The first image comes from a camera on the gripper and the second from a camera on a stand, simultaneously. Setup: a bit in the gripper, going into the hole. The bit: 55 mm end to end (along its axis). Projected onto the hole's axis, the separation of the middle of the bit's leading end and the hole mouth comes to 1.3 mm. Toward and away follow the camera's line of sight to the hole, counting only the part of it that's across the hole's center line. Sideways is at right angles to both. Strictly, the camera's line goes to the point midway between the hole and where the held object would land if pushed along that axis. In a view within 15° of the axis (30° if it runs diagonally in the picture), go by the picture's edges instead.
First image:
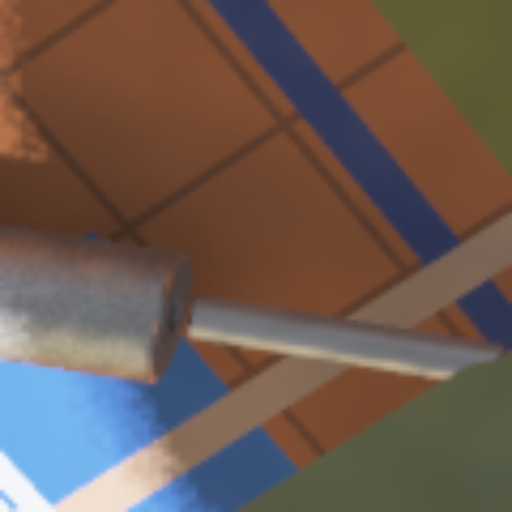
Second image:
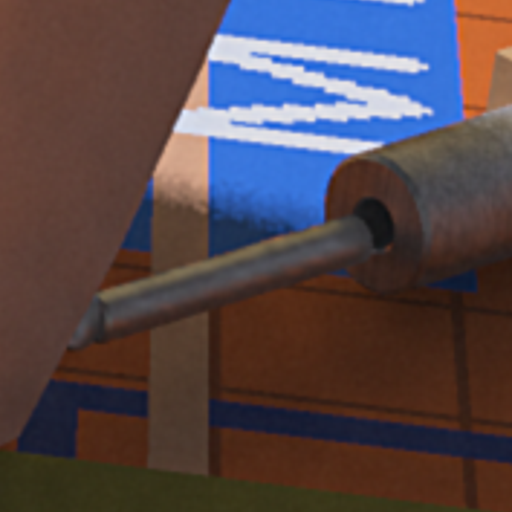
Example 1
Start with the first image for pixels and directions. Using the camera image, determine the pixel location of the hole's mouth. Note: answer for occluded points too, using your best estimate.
[173, 318]
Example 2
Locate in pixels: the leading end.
[192, 316]
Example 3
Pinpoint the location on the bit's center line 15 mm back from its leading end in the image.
[379, 346]
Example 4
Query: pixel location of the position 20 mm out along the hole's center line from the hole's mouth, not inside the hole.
[423, 356]
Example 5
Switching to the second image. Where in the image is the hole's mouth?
[373, 225]
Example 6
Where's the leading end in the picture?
[357, 238]
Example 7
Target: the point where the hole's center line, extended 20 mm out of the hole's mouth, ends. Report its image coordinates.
[162, 293]
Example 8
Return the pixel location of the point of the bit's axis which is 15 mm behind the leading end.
[199, 287]
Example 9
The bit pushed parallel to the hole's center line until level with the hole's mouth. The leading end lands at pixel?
[371, 234]
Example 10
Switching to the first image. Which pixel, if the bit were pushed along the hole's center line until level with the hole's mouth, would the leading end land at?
[175, 313]
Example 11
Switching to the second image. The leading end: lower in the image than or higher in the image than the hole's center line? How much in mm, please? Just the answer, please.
lower, 0.5 mm
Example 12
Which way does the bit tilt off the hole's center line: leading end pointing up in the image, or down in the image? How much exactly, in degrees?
down, 1°
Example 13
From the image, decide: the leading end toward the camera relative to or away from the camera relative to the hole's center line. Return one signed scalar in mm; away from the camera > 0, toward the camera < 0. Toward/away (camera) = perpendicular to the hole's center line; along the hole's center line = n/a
0.4
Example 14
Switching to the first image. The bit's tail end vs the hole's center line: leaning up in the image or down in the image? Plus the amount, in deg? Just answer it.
0°
